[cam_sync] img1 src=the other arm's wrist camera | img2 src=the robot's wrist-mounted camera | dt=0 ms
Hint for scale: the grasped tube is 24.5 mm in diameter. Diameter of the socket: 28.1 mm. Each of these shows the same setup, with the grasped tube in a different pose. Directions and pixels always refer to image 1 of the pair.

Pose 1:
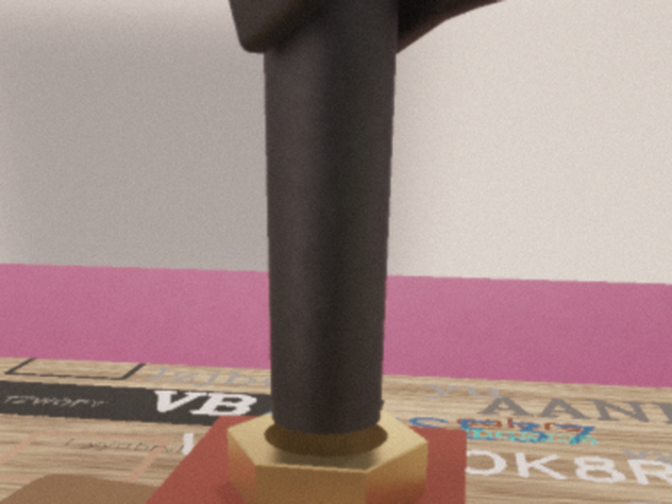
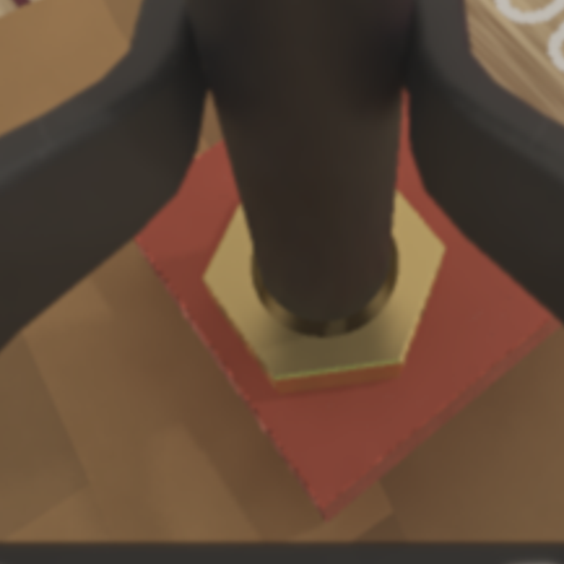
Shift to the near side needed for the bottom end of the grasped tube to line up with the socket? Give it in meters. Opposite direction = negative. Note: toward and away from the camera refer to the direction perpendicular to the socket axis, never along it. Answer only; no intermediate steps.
0.0000
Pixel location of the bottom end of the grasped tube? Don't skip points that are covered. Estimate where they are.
(326, 415)

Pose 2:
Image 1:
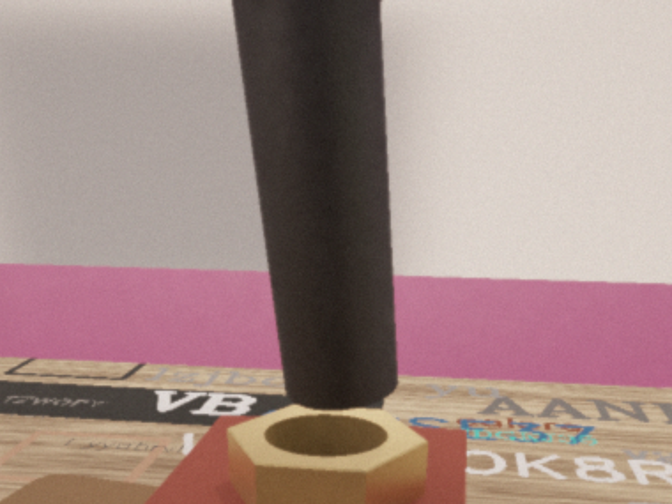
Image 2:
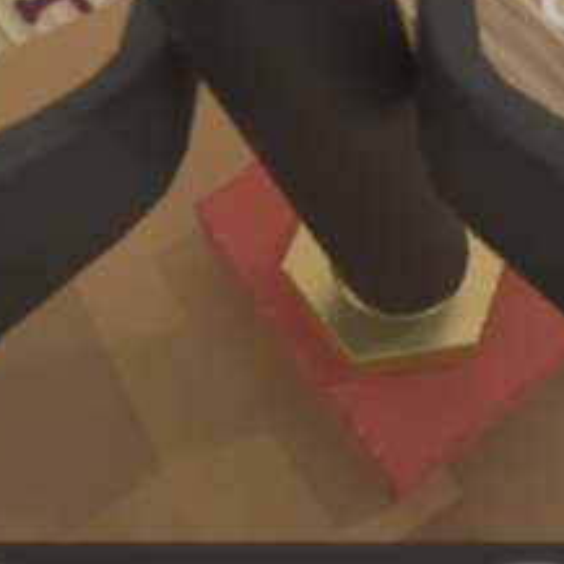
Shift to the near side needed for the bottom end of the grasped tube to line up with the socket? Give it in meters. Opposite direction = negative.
-0.0030
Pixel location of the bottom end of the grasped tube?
(341, 384)

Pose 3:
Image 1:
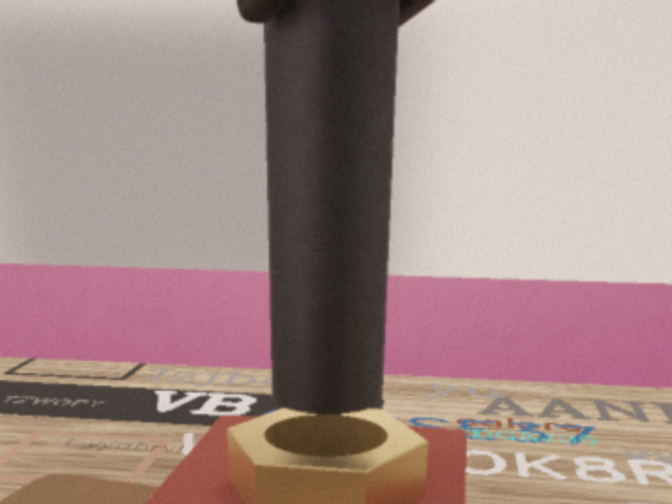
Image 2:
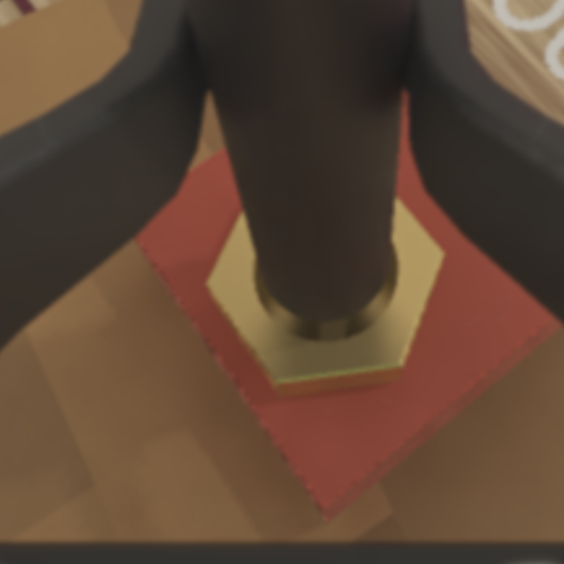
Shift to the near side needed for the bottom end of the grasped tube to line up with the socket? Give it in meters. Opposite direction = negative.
-0.0002
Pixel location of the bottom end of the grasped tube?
(327, 396)

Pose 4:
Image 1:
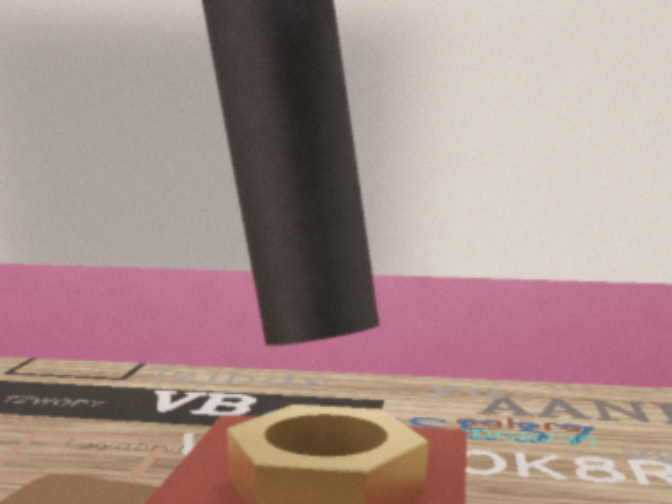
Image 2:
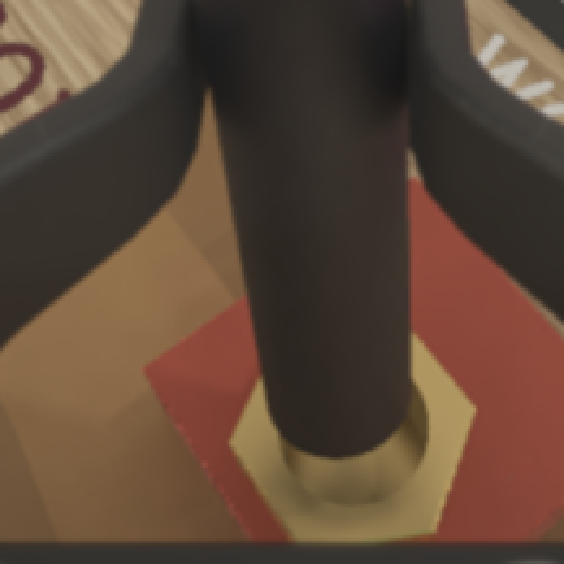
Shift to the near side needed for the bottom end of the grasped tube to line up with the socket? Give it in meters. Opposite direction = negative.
-0.0020
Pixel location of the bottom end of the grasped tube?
(322, 334)

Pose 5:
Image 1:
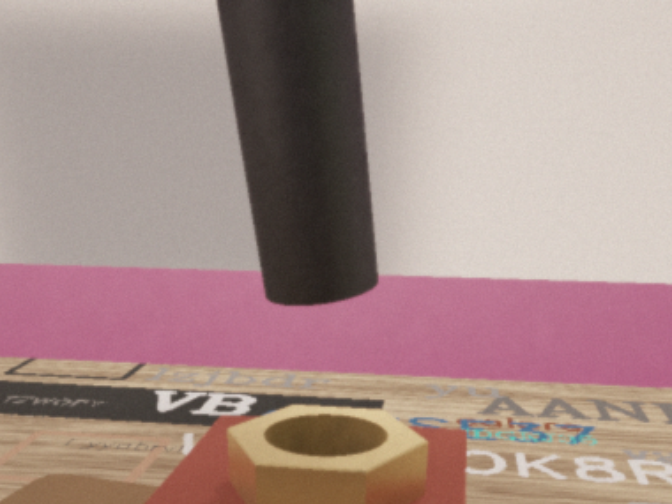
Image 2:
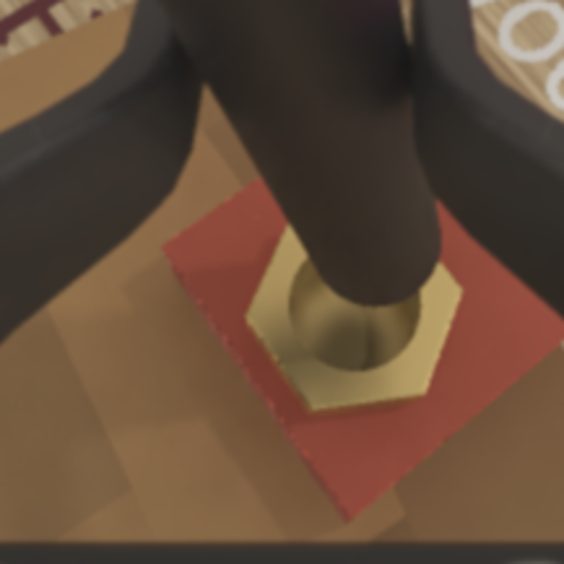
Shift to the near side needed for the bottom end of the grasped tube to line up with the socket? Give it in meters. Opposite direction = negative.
0.0050
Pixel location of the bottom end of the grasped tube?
(321, 287)

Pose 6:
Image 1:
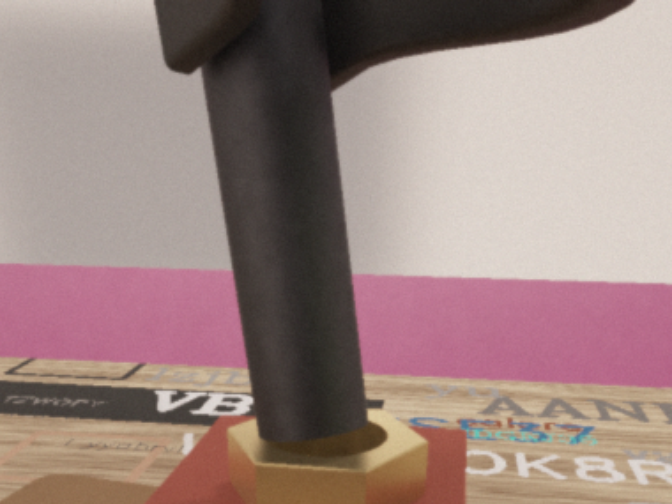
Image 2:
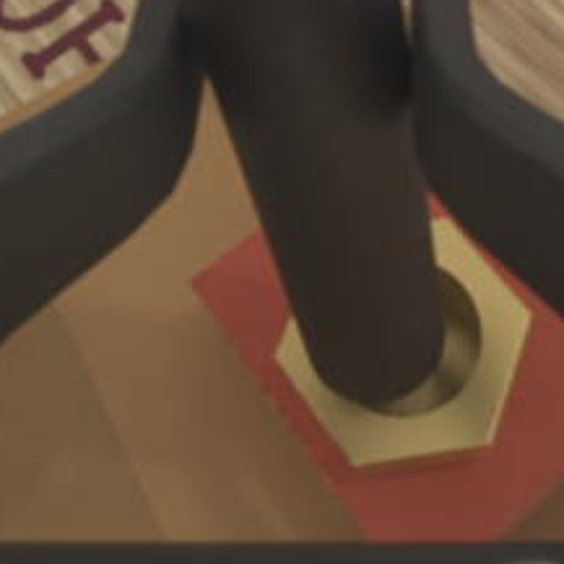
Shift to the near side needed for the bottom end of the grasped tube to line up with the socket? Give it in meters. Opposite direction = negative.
-0.0036
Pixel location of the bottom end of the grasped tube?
(313, 428)
